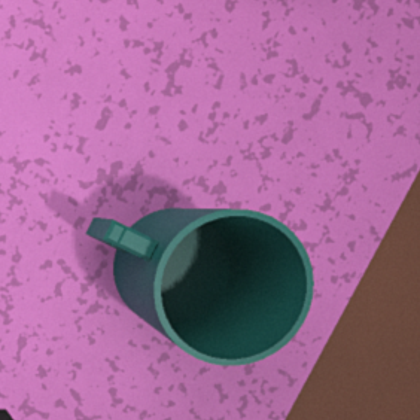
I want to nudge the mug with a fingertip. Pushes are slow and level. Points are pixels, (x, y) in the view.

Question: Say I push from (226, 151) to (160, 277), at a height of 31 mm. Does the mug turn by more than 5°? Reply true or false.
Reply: true
